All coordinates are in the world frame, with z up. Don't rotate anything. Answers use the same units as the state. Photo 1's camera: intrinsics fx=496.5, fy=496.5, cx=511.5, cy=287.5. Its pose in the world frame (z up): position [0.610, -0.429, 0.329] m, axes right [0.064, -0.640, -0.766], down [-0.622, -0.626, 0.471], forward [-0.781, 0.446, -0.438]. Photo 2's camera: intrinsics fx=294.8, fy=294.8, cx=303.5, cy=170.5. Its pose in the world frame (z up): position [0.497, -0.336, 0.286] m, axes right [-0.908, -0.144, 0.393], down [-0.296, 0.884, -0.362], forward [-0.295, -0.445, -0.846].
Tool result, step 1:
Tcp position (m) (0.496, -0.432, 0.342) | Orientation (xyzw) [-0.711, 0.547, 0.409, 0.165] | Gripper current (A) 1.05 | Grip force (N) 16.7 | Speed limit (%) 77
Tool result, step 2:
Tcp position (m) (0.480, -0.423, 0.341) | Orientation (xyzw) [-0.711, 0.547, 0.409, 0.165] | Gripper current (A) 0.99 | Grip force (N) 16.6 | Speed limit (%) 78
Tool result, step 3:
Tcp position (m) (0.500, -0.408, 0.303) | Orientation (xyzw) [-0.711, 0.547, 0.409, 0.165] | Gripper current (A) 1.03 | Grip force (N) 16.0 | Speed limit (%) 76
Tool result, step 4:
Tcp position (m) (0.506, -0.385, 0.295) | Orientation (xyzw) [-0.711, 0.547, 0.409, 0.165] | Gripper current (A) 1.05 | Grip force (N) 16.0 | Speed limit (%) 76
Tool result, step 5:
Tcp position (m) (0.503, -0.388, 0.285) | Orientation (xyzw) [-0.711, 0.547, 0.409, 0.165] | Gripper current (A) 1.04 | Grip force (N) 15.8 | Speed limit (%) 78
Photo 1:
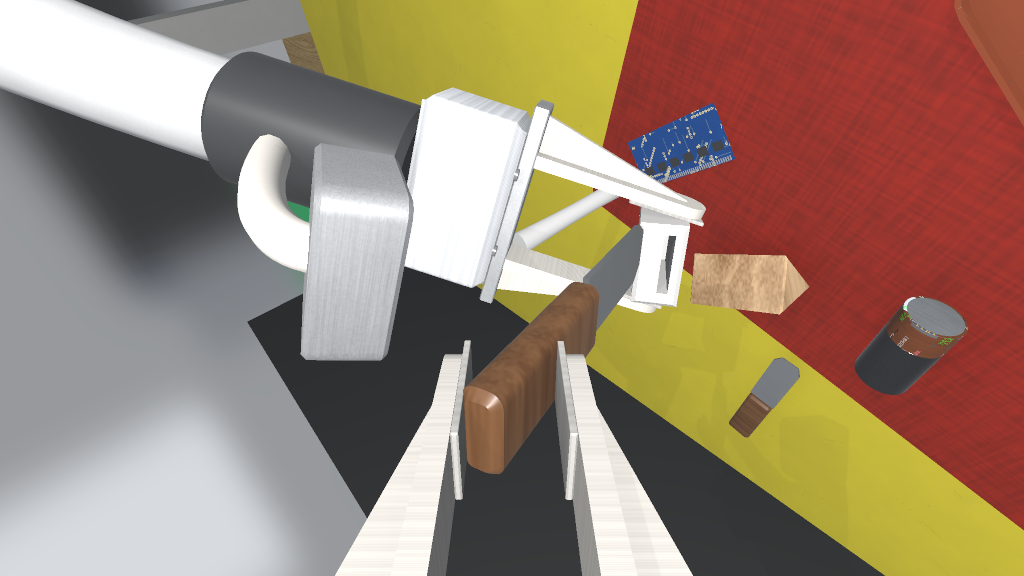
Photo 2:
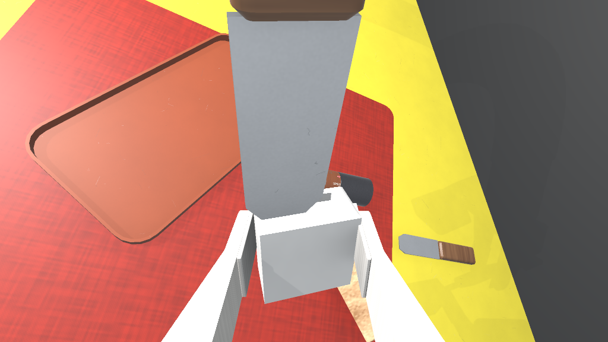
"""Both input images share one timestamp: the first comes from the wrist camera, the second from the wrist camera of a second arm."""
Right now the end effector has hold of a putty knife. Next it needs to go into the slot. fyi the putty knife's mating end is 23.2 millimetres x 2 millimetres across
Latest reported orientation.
[-0.711, 0.547, 0.409, 0.165]
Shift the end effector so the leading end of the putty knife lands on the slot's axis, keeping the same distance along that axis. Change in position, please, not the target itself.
(-0.006, -0.012, -0.005)
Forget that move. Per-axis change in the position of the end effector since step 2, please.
(0.023, 0.035, -0.056)
